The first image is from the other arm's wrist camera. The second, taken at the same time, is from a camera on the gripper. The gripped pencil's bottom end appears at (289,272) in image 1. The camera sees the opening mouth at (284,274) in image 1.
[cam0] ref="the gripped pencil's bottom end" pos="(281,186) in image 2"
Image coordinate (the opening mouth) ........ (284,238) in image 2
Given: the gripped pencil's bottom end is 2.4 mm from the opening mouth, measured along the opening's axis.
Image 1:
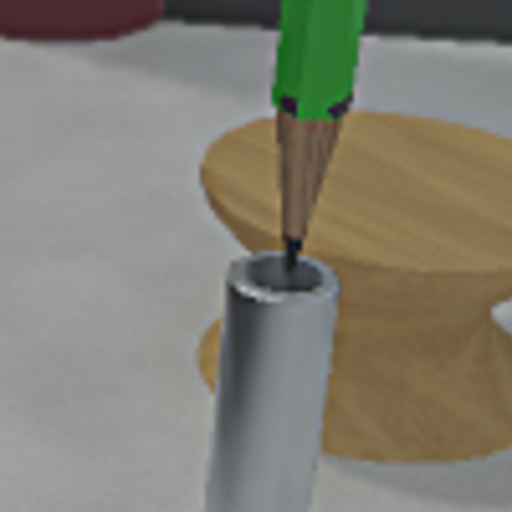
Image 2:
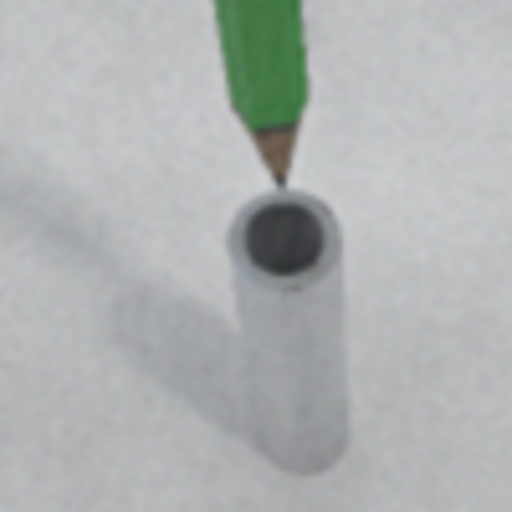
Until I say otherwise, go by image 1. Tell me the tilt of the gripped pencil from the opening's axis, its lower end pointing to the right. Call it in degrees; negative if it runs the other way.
-0.7

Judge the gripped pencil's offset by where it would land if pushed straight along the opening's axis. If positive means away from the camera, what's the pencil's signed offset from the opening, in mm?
-4.5 mm
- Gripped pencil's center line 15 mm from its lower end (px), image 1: (307,129)
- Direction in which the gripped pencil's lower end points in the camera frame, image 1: [-0.12, 0.89, 0.45]
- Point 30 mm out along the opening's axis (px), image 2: (269,90)
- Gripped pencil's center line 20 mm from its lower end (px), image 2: (268,88)
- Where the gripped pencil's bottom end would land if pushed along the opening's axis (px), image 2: (282,197)
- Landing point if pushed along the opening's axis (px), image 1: (286,294)
